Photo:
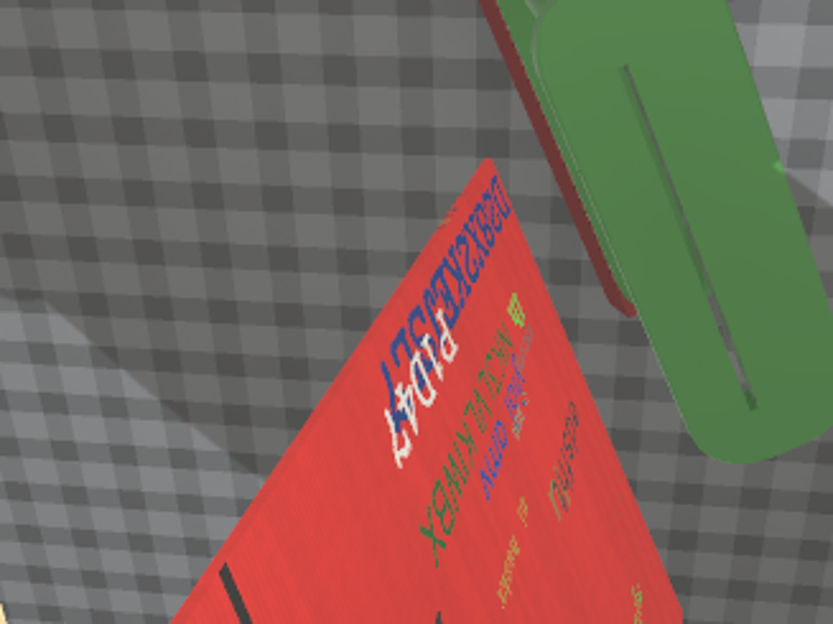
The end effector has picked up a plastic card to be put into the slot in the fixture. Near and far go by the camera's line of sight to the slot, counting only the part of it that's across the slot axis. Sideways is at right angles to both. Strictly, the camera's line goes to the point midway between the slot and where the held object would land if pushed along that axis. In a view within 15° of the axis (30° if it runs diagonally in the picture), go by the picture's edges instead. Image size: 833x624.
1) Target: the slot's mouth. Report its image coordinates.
(693, 250)
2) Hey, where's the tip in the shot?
(583, 385)
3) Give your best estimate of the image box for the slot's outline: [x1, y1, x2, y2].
[620, 71, 757, 405]
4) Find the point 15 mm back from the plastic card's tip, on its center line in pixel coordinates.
(567, 478)
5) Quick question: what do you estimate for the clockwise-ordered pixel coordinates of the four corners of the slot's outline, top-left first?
(620, 76), (630, 71), (757, 401), (748, 405)
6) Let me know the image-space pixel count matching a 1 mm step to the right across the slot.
8.0
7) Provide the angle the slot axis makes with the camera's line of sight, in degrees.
38
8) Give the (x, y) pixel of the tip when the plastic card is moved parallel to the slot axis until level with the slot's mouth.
(553, 299)
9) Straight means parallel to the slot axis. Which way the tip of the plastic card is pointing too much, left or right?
It points too much to the right.
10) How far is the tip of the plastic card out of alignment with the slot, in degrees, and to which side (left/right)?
15 degrees, right
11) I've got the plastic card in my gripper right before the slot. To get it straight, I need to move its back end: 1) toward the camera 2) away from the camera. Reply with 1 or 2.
2
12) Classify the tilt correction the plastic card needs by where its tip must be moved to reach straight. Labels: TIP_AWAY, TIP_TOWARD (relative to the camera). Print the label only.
TIP_TOWARD
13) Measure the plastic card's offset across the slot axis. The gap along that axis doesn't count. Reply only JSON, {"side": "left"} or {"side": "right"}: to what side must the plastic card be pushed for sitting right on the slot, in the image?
{"side": "right"}
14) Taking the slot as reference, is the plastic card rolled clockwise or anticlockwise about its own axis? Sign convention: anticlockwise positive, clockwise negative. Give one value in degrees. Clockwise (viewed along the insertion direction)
1
